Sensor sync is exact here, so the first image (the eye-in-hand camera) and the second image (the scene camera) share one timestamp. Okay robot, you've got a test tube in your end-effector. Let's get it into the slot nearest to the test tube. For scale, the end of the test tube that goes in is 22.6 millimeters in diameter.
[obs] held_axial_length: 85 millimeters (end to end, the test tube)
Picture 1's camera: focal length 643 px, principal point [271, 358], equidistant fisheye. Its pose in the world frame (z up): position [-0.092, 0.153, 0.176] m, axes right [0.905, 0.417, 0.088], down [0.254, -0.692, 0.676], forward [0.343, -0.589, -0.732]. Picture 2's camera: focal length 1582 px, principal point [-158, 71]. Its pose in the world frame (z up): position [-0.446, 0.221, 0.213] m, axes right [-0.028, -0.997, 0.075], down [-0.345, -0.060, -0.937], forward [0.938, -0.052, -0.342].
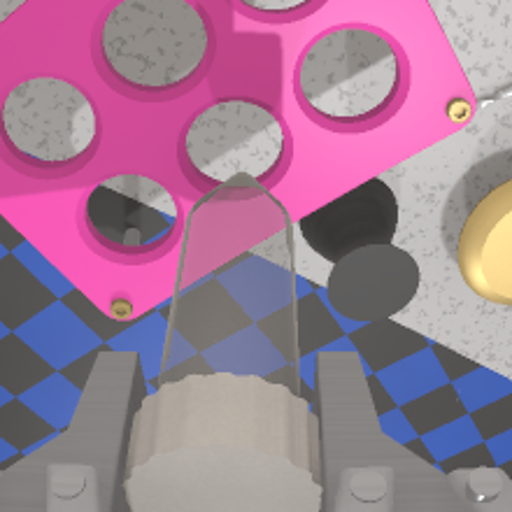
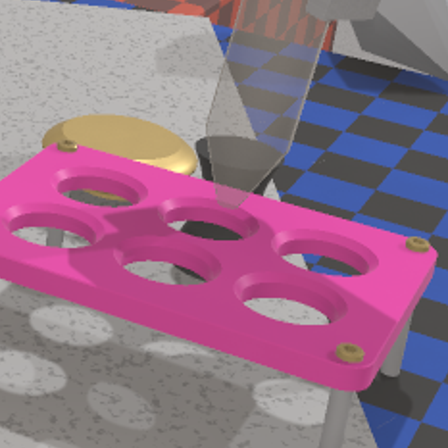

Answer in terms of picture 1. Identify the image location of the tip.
[242, 182]
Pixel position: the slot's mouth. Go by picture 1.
[235, 150]
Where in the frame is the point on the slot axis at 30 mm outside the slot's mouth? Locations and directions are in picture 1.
[241, 213]
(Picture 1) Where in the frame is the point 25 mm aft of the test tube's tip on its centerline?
[238, 245]
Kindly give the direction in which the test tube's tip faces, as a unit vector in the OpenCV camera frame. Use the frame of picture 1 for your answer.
[0.00, -0.72, 0.69]
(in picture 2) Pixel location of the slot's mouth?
[207, 218]
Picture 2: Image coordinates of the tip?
[227, 204]
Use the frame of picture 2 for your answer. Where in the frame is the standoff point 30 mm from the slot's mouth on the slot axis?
[225, 114]
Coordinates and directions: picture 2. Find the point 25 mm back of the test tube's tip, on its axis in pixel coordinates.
[252, 121]
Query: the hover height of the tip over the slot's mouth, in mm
3
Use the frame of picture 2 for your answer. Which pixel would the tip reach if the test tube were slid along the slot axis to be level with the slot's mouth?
[225, 212]
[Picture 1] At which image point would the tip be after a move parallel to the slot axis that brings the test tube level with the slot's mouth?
[241, 177]
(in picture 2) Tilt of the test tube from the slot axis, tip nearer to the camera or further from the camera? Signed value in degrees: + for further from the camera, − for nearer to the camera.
+1.3
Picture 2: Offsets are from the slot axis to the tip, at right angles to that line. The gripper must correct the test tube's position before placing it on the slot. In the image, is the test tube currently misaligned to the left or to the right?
To the right
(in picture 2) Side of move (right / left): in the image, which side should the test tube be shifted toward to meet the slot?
Left
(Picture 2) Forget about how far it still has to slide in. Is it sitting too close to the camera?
No
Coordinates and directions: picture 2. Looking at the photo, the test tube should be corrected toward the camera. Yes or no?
Yes
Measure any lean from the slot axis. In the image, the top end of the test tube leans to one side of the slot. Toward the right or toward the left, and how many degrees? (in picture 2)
Toward the right, 6.0°
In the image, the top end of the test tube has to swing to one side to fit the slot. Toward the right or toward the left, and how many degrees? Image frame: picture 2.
Toward the left, 6.0°
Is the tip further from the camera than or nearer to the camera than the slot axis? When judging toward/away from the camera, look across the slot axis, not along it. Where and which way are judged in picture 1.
further
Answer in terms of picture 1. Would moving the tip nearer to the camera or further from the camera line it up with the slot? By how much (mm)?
7 mm nearer
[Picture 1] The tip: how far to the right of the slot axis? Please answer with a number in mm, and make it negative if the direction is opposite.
+1
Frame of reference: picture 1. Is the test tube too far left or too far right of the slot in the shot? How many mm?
Right, 1 mm
